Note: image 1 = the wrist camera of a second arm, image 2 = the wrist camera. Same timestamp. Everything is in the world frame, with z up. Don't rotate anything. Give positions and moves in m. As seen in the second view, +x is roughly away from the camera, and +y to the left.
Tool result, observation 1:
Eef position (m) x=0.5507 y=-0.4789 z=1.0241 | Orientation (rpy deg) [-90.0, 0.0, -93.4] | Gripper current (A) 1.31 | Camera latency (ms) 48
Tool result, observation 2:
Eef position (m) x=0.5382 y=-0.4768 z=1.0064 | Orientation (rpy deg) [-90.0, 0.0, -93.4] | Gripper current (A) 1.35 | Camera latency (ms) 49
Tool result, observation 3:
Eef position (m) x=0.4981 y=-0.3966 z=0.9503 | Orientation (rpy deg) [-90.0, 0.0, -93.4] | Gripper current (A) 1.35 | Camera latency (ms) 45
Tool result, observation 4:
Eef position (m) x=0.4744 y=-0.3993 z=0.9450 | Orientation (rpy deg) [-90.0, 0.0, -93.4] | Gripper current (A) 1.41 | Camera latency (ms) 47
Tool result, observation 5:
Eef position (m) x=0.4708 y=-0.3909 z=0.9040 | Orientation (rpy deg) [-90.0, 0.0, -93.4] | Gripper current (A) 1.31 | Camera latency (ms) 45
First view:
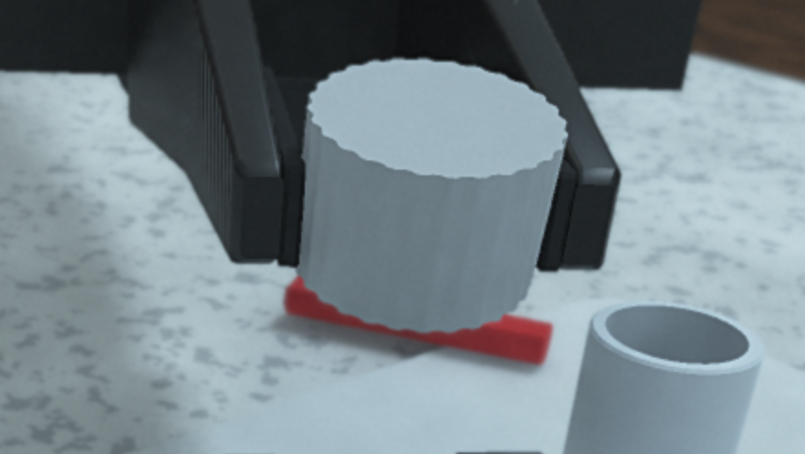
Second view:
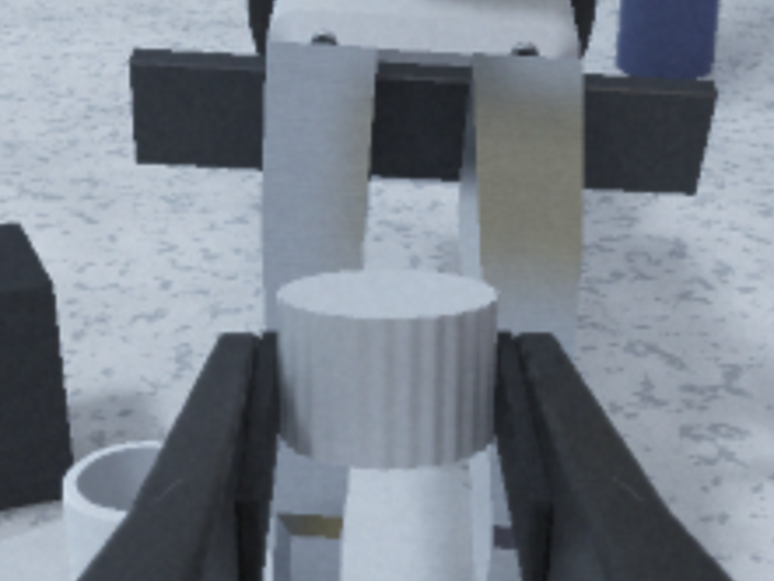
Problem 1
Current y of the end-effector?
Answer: -0.3909
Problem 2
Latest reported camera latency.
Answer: 45 ms
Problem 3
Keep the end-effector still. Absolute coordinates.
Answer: x=0.4708 y=-0.3909 z=0.9040
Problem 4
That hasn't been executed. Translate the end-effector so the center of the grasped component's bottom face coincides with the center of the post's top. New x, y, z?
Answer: x=0.4733 y=-0.3668 z=0.8984
